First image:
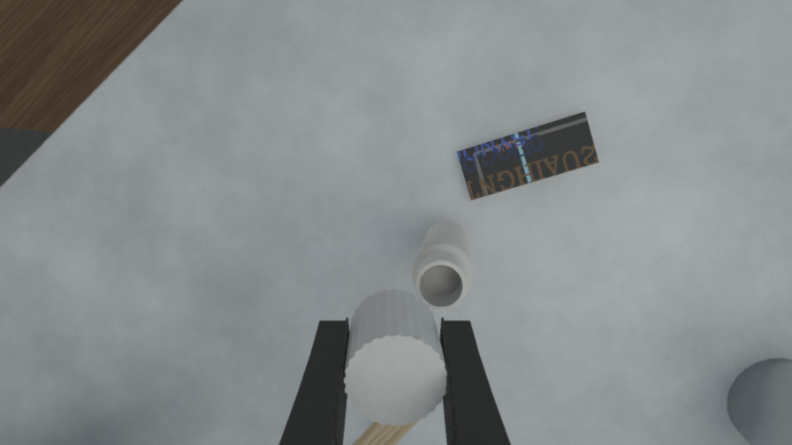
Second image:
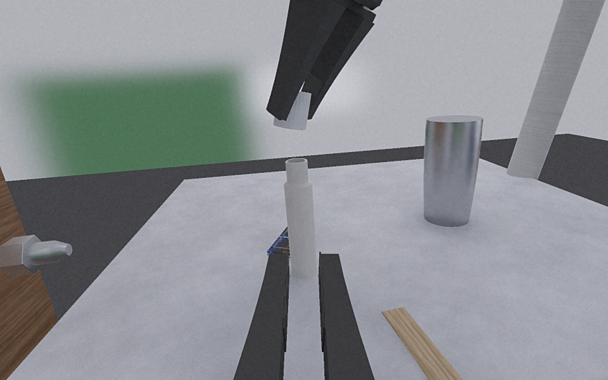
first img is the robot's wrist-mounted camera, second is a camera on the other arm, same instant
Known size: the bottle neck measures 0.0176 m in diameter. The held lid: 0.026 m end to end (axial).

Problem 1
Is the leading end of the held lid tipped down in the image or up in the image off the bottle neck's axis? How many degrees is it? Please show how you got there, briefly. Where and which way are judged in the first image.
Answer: Leading end at (393, 328)
20 mm back along its center line: (395, 367)
If it were straight, that would be at (382, 355)
The difference has a component of 13.0 px down in the image
At about 4.0 px/mm, that's 13.0 / 4.0 = 3.2 mm
Its rear end leans asin(3.2 / 20) = 9° that way, so its leading end points up in the image
=> 9° up
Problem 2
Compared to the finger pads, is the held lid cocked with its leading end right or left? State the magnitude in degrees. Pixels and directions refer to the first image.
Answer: 2° left
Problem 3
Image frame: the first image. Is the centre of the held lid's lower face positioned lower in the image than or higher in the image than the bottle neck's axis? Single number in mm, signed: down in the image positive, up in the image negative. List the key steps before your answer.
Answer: Leading end at (393, 328), bottle neck at (440, 286)
Gap along the axis ≈ 28.7 mm
Pushed straight on, it lands at (403, 301)
Its miss has a component of 16.2 px down in the image
Scale that way ≈ 2.9 px/mm
Offset = 16.2 / 2.9 = 5.6 mm
=> 5.6
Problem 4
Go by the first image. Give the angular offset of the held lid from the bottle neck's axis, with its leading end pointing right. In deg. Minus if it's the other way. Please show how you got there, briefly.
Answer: Leading end at (393, 328)
20 mm back along its center line: (395, 367)
If it were straight, that would be at (382, 355)
The difference has a component of 12.5 px right
At about 4.13 px/mm, that's 12.5 / 4.13 = 3.0 mm
Its rear end leans asin(3.0 / 20) = 9° that way, so its leading end points left
=> -9
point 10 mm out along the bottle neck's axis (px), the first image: (439, 293)
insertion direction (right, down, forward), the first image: [0.12, -0.11, 0.99]
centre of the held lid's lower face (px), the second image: (289, 127)
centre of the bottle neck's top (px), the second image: (296, 160)
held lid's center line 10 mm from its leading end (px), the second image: (291, 113)
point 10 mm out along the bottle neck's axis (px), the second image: (295, 148)
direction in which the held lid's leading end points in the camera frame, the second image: [-0.15, 0.94, 0.29]
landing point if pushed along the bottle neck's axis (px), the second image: (292, 165)
